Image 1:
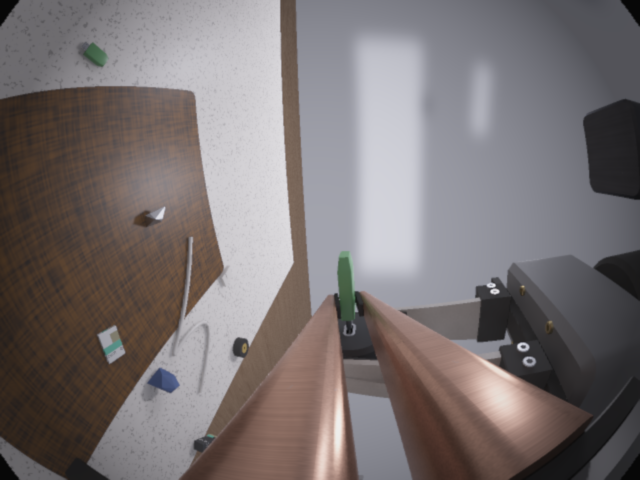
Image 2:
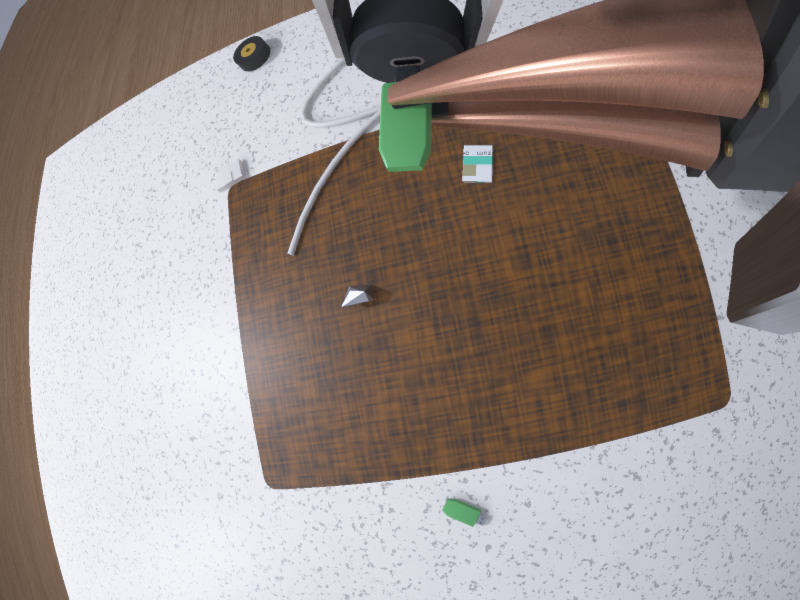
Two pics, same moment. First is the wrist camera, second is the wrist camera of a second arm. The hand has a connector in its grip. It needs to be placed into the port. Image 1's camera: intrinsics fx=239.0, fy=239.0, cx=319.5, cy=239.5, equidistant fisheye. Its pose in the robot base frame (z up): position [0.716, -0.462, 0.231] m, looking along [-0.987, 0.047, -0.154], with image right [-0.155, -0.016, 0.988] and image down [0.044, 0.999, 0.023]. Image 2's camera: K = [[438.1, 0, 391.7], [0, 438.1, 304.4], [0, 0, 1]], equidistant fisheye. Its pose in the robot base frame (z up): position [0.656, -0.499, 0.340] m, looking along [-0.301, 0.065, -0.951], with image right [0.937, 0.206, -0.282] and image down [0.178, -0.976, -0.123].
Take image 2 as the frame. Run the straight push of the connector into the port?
Yes. It's lined up and straight, so push it straight in.
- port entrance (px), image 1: (349, 329)
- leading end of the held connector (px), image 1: (349, 325)
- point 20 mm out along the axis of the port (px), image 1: (347, 292)
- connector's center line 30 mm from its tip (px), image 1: (345, 266)
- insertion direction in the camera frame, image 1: [0.10, 0.98, 0.18]
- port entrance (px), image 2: (407, 61)
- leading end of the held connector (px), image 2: (407, 67)
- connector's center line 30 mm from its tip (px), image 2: (404, 151)
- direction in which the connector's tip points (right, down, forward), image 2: [0.03, -1.00, 0.02]
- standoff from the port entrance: 2.2 mm
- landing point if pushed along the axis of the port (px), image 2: (407, 61)
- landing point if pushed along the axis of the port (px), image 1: (349, 329)
